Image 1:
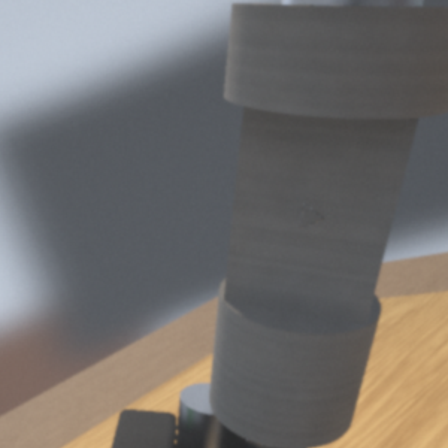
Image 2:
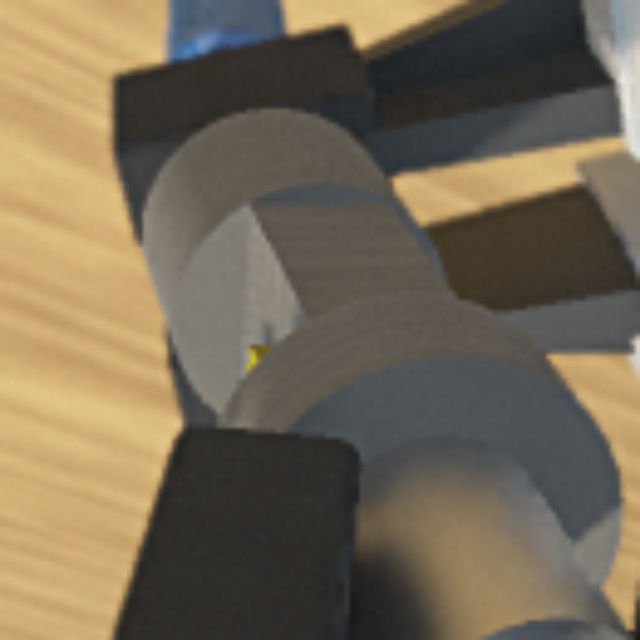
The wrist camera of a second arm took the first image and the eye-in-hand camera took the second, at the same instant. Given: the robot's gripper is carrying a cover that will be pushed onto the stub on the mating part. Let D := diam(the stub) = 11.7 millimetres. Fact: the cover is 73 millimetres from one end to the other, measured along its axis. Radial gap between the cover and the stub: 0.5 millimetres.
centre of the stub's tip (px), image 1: (215, 398)
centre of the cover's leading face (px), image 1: (279, 404)
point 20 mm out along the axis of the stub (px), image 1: (228, 280)
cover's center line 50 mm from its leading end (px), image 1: (343, 38)
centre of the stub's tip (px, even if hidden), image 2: (244, 325)
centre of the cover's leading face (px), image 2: (266, 227)
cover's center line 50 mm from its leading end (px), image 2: (417, 514)
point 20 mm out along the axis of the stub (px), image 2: (250, 433)
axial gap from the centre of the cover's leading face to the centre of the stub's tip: 1.8 mm
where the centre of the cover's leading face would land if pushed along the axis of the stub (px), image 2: (265, 219)
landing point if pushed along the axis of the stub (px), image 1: (277, 414)
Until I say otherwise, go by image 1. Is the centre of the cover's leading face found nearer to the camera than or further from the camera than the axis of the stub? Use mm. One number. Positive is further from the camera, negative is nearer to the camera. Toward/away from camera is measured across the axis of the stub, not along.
-2.7
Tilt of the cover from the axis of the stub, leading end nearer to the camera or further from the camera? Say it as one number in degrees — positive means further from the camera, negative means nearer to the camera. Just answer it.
9.0
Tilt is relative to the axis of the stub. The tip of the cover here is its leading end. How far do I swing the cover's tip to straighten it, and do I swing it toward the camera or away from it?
9.0°, toward the camera
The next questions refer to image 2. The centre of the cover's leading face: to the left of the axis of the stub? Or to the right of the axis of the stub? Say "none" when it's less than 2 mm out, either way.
right
